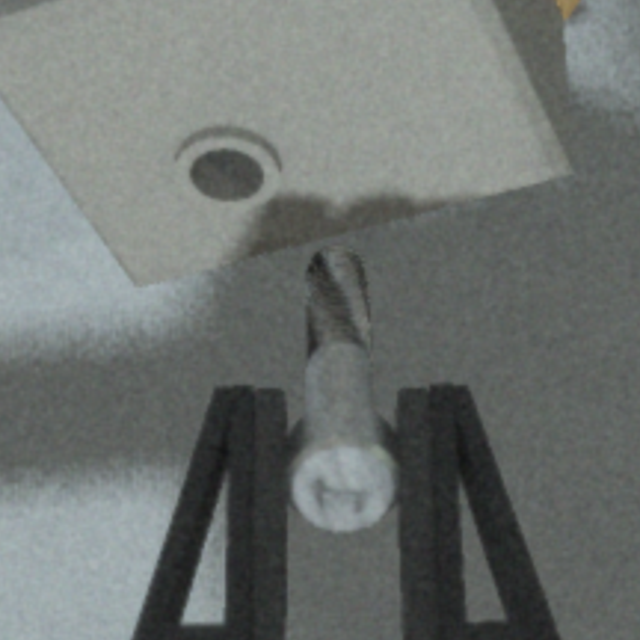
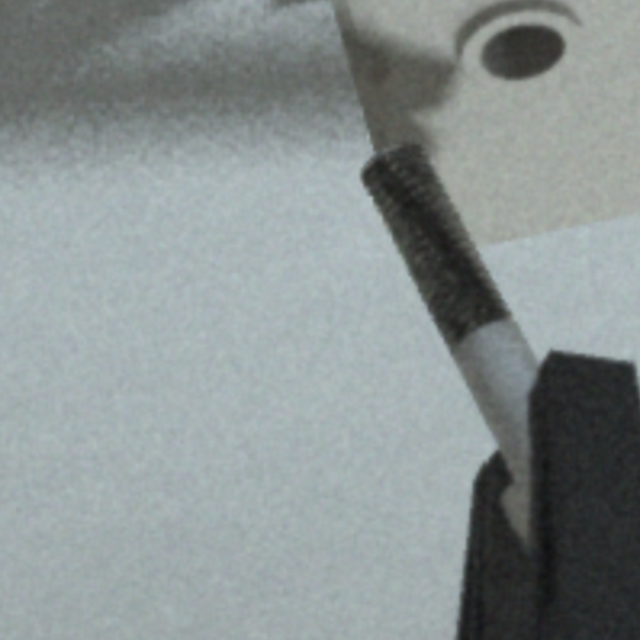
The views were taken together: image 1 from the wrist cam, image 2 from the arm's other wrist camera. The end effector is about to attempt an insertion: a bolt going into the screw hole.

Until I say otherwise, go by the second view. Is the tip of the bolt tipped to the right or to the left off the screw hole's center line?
Left

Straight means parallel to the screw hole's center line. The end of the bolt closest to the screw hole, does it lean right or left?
It leans left.

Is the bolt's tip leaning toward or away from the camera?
It's leaning toward the camera.

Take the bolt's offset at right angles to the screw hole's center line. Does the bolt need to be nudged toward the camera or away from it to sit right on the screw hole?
Toward it

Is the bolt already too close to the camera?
No

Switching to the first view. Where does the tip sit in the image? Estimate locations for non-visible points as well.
(337, 270)

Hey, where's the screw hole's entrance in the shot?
(226, 175)

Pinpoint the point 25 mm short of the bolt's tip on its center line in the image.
(342, 448)

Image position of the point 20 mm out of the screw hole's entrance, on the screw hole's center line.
(204, 371)

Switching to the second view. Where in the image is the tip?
(391, 162)

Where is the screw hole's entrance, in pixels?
(522, 52)

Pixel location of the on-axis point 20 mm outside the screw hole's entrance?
(578, 296)

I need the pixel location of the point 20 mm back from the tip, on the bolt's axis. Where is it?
(519, 406)

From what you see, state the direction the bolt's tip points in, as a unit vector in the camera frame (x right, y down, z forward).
[-0.44, -0.79, 0.43]

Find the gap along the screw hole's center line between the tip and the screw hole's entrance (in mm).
2.9 mm

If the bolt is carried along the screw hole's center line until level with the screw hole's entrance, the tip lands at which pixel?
(385, 129)

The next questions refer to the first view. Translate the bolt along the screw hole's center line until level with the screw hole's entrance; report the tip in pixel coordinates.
(338, 244)

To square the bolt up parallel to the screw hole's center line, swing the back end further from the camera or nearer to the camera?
Further
